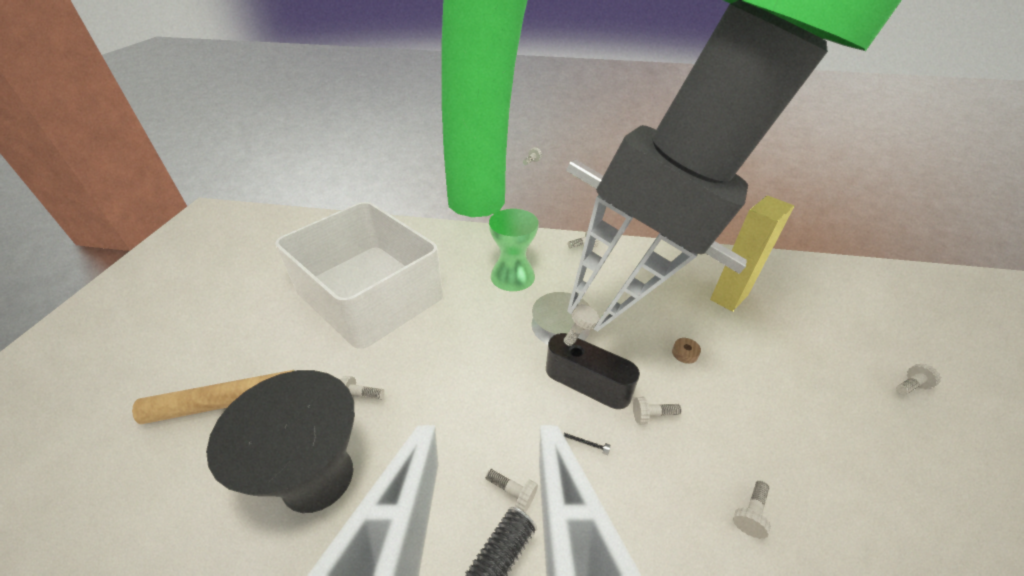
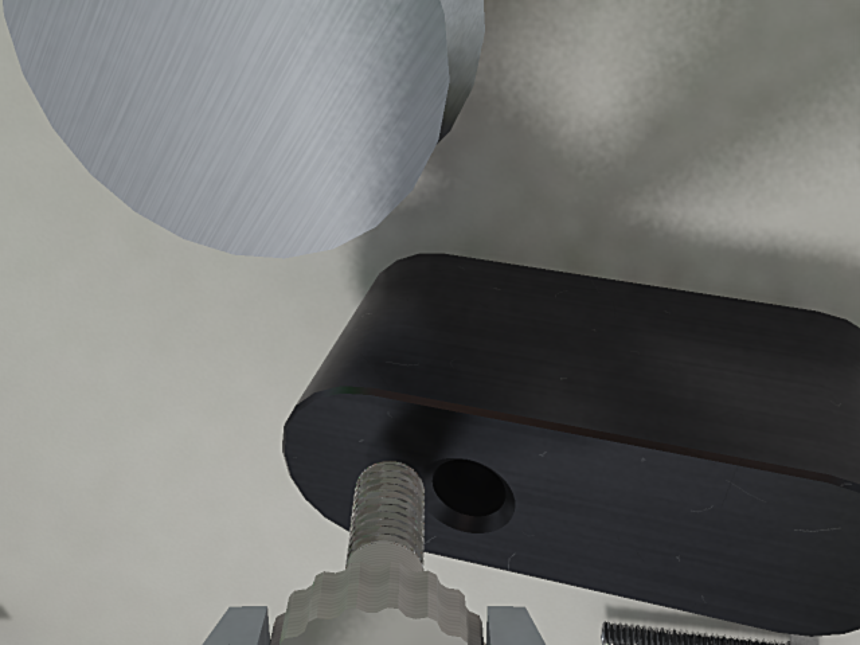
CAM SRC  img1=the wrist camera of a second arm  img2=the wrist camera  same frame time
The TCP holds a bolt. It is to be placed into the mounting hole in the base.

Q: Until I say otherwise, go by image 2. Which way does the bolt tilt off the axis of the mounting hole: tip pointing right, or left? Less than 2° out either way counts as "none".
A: left
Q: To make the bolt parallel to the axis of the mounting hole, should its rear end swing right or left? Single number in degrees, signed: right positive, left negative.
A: -12
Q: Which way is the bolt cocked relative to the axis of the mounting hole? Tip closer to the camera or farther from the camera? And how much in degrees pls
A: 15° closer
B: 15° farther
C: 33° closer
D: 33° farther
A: B
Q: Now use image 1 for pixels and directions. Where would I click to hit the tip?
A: [568, 341]
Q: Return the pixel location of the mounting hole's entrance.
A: [576, 350]
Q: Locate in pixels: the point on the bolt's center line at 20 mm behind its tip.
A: [580, 324]
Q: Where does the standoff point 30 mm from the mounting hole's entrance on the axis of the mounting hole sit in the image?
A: [581, 323]
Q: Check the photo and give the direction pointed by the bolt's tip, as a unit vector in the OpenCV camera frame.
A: [-0.34, 0.70, 0.63]
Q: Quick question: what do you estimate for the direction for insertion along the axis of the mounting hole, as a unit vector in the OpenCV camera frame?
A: [-0.01, 0.73, 0.68]
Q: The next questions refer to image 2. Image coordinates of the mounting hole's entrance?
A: [465, 496]
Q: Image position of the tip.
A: [389, 489]
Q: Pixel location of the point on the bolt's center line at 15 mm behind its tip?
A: [384, 574]
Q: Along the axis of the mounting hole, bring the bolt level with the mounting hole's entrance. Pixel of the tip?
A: [398, 470]
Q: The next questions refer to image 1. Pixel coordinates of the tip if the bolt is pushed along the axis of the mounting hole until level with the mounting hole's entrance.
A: [568, 344]
